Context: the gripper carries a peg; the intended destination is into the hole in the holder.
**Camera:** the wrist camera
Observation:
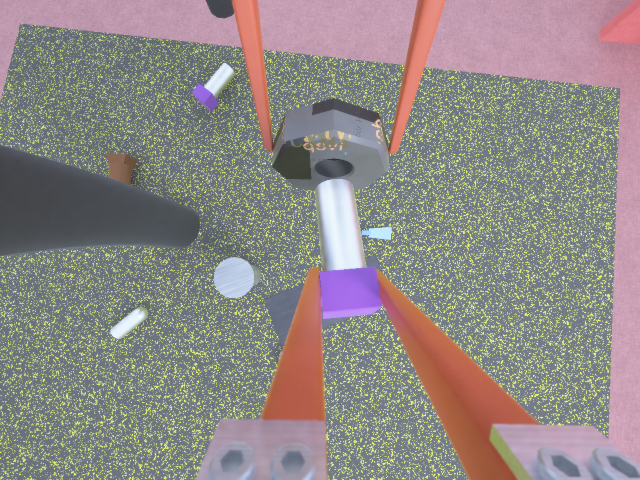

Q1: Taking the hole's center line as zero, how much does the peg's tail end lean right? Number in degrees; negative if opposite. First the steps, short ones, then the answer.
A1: Tip at x=334, y=190
50 mm back along its center line: x=344, y=272
If it were straight, that would be at x=333, y=275
The difference has a component of 11.5 px right
At about 1.9 px/mm, that's 11.5 / 1.9 = 6.1 mm
Its tail end leans asin(6.1 / 50) = 7° that way, so its tip points left
Final answer: 7
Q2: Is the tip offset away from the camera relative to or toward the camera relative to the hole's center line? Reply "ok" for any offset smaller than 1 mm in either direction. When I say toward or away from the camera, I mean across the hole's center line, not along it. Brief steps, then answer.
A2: Tip at x=334, y=190, hole at x=333, y=170
Gap along the axis ≈ 14.9 mm
Pushed straight in, it lands at x=334, y=167
Its miss has a component of 2.7 px toward the camera
Scale that way ≈ 0.84 px/mm
Offset = 2.7 / 0.84 = 3.2 mm
Final answer: toward
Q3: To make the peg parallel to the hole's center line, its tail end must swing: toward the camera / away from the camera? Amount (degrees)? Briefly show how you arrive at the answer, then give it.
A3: If it were straight, the peg would be seen about 65° from end-on
It's seen about 58° from end-on
Its tail end leans 65 - 58 = 7° toward the camera, so its tip points away from the camera
Final answer: away, 7 degrees
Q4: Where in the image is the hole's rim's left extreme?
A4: x=314, y=170
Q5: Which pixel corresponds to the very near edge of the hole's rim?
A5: x=333, y=159
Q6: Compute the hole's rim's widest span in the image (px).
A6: 38 px
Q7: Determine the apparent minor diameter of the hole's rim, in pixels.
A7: 19 px
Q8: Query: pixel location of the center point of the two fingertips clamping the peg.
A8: x=343, y=271
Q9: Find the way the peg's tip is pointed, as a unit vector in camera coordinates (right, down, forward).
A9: [-0.09, -0.92, 0.38]
